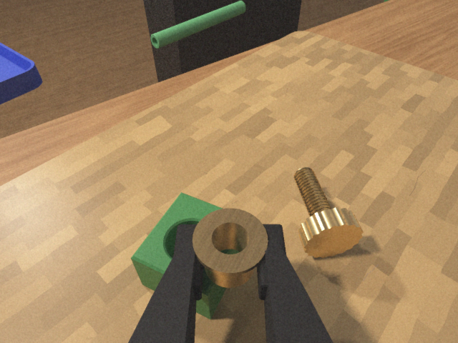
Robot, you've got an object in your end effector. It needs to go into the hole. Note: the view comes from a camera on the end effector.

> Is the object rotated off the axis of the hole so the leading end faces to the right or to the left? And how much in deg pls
1° left

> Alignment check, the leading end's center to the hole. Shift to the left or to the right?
Left

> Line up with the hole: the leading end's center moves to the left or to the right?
Left

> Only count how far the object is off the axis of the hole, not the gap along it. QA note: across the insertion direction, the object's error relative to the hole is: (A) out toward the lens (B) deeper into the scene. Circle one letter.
A

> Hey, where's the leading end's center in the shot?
(229, 263)

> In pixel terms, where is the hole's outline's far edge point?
(188, 219)

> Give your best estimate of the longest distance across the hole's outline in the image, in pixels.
50

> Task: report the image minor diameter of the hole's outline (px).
42

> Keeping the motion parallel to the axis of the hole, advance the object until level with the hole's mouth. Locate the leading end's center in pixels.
(229, 266)

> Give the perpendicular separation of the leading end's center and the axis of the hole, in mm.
21.4
